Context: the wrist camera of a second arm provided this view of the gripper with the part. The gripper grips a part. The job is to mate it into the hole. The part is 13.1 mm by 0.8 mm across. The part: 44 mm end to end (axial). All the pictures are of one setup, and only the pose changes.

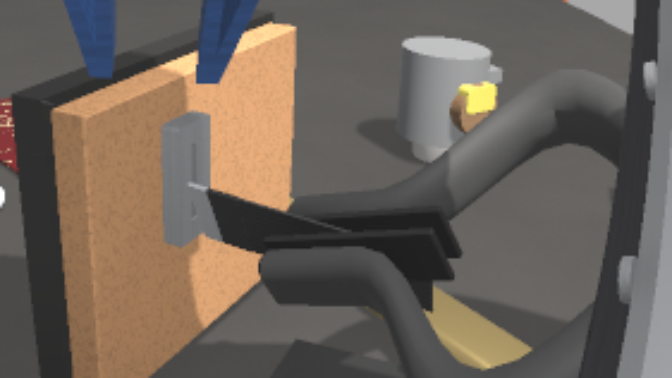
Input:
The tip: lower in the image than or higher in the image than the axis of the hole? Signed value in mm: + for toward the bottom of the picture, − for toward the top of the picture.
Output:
4.8

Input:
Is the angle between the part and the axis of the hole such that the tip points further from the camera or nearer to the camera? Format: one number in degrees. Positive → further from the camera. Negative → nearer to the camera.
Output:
4
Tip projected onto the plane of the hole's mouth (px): (188, 207)
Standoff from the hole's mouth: 2.0 mm

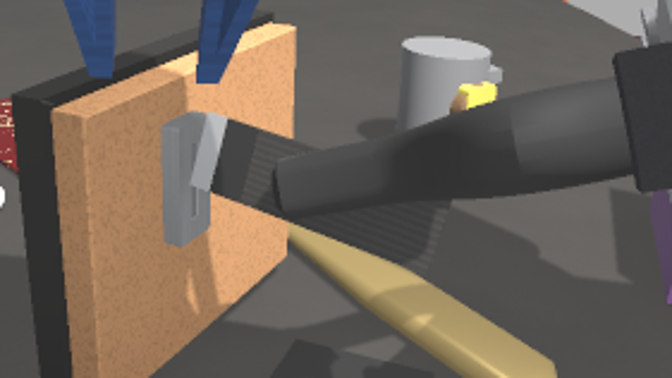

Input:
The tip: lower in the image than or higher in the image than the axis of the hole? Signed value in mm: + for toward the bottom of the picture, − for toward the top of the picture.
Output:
-5.8

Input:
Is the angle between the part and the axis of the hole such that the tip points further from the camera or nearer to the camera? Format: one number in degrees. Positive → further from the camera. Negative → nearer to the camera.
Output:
-3
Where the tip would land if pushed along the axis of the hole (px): (195, 147)
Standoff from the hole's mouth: 0.9 mm

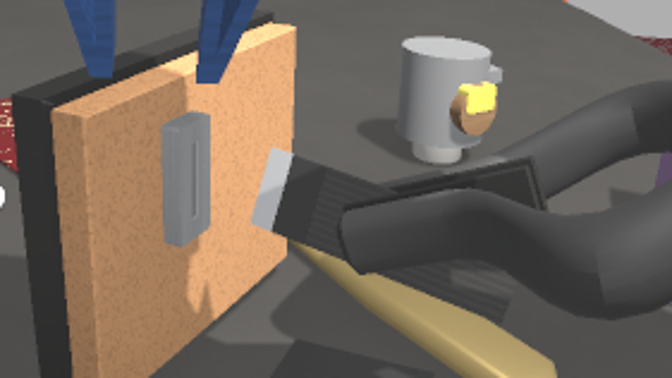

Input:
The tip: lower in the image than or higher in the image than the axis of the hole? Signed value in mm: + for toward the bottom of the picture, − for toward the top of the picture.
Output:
-2.0

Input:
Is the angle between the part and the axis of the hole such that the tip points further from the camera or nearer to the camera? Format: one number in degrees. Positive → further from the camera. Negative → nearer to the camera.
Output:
-3
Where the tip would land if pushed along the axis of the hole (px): (187, 167)
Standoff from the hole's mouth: 14.4 mm

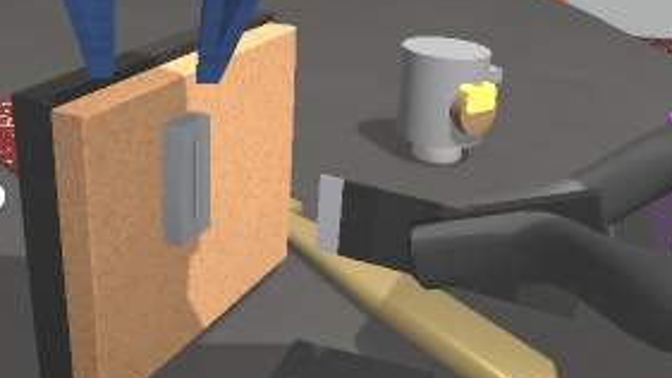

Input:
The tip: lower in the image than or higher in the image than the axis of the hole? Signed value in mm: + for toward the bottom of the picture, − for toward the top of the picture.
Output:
0.0

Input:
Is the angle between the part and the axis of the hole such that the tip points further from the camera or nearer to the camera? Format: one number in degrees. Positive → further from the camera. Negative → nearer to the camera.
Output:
0
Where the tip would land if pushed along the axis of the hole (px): (195, 181)
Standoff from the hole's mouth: 23.9 mm

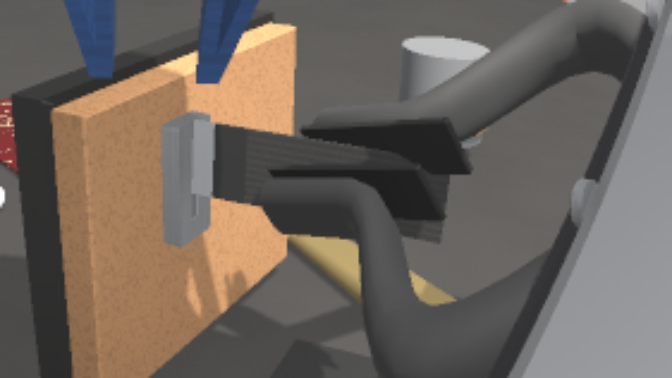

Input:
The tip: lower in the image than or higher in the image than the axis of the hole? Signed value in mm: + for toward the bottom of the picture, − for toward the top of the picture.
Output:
-4.0

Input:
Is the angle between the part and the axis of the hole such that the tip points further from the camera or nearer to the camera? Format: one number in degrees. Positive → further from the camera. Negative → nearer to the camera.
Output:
-5
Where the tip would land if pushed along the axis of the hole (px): (192, 156)
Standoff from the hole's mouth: 0.3 mm

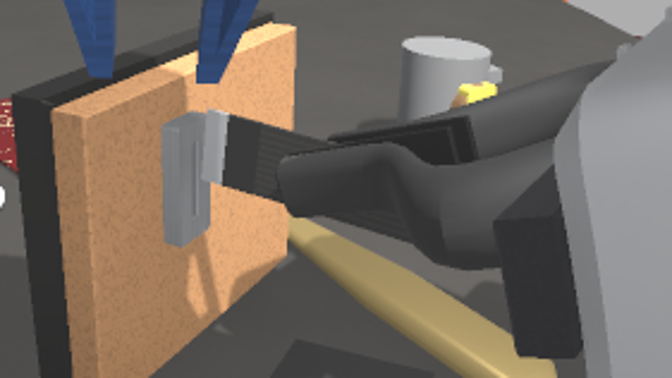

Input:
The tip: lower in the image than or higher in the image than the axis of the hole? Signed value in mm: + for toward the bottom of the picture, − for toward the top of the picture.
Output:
-6.6

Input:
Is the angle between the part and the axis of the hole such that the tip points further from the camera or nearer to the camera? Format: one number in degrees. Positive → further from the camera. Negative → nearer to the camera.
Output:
-7
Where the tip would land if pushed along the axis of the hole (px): (195, 142)
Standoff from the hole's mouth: 2.0 mm

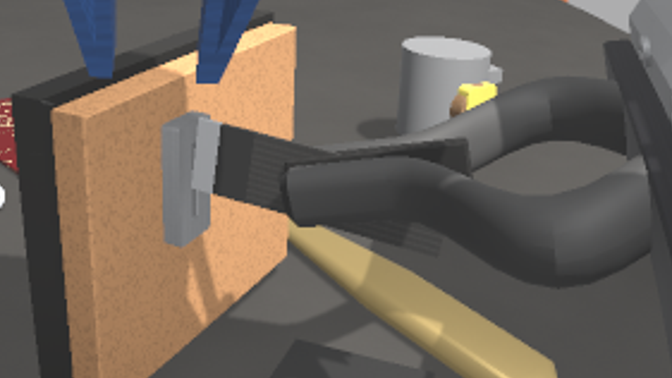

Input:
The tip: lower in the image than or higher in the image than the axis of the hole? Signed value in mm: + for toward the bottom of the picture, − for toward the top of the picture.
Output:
-4.7

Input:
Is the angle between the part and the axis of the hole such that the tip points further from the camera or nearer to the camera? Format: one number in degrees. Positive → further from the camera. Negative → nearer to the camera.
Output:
-12
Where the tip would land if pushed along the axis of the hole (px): (190, 152)
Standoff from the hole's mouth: 1.0 mm

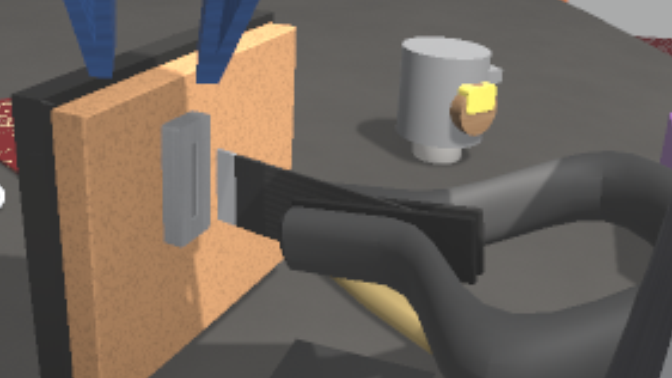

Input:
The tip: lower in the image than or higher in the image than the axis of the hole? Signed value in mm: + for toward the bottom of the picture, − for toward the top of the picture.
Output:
-0.4

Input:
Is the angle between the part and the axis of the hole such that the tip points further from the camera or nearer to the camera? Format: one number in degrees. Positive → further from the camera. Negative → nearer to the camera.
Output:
8
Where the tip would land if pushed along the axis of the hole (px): (190, 177)
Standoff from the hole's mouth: 5.7 mm
